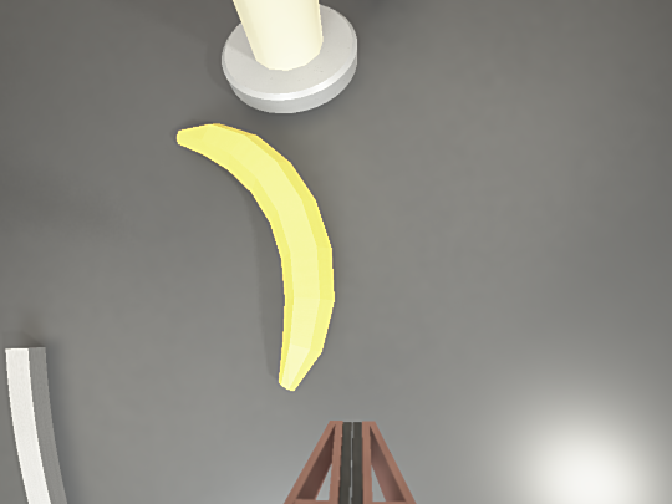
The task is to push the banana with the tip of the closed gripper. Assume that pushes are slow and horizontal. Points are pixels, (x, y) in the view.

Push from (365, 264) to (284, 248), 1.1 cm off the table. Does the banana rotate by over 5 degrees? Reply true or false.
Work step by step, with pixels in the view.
In the view, it goes mostly left.
The center of mass is at (275, 220).
The push's line passes below the center of mass.
Pushing left, below the center of mass, turns it clockwise.
Answer: true
